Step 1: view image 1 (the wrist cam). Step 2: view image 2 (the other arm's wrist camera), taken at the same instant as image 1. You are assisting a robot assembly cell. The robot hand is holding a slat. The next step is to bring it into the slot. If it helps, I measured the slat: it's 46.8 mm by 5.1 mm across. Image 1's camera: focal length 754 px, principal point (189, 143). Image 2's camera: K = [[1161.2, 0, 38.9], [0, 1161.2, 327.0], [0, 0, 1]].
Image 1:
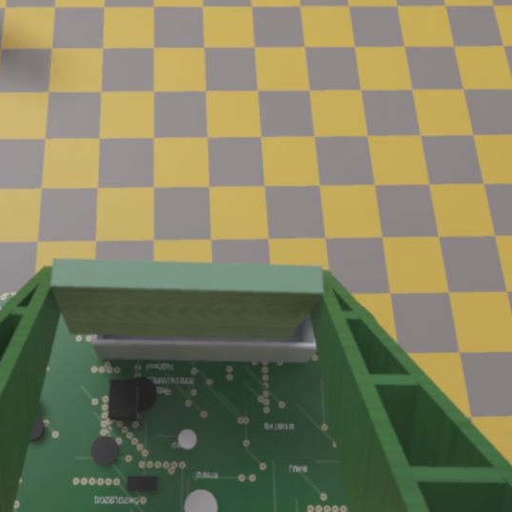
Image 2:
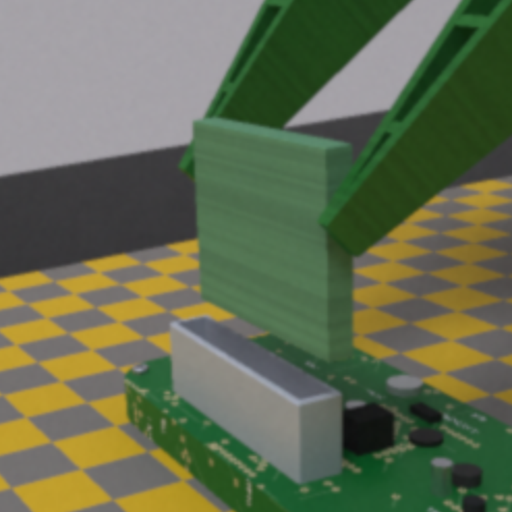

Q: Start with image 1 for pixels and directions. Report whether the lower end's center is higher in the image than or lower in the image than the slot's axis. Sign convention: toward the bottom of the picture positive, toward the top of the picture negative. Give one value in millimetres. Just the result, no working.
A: 2
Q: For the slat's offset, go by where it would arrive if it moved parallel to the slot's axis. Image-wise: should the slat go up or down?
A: Up
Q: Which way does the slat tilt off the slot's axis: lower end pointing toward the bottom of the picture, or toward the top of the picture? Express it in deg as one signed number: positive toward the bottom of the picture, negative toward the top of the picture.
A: -1
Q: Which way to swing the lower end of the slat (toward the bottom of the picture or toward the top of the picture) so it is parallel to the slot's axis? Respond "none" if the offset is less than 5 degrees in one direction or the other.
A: none
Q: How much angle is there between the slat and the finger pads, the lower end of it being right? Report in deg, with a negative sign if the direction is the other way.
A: -3
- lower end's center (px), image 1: (179, 324)
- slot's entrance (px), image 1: (205, 325)
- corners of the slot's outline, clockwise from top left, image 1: (98, 308), (312, 312), (314, 343), (96, 339)
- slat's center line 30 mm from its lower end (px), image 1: (186, 287)
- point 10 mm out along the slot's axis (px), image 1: (207, 314)
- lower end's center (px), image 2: (270, 326)
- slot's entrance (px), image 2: (247, 354)
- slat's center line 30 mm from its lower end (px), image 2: (265, 170)
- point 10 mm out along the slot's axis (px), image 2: (246, 306)
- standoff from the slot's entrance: 7 mm
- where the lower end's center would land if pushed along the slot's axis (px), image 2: (270, 361)
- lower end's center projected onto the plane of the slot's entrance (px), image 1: (179, 332)
